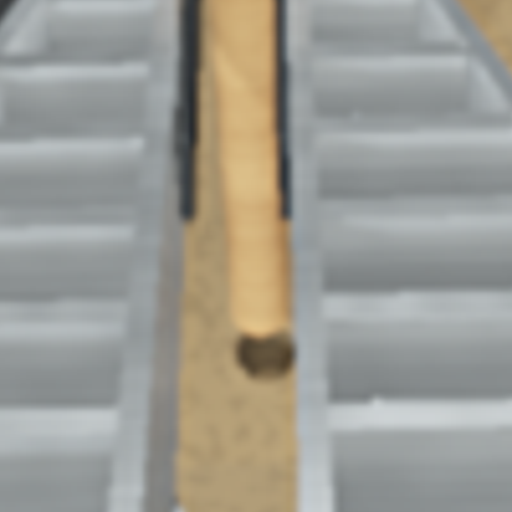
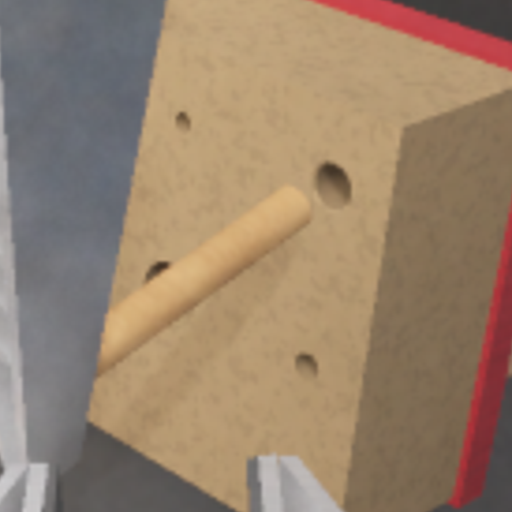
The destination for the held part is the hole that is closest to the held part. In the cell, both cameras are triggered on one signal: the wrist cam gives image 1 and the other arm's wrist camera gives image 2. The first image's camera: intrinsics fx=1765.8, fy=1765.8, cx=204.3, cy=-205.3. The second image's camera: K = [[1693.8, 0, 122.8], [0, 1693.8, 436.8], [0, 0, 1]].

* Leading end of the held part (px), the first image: (260, 311)
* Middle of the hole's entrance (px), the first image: (266, 348)
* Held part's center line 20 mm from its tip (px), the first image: (251, 156)
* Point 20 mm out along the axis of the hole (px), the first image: (255, 252)
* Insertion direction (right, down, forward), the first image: [0.07, 0.67, 0.74]
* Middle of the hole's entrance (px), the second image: (331, 187)
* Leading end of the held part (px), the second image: (295, 205)
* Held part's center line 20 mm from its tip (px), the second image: (182, 286)
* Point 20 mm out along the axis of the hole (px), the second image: (224, 227)
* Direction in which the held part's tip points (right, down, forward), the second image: [0.72, -0.55, 0.43]
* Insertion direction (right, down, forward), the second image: [0.72, -0.33, 0.61]
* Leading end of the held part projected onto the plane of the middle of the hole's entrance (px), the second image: (331, 191)
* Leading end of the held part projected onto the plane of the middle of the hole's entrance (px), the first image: (264, 343)
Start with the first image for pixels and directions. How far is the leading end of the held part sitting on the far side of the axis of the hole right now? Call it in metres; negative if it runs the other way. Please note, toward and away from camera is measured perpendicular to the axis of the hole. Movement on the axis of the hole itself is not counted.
0.001
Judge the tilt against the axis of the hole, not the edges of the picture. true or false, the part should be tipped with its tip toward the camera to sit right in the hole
false
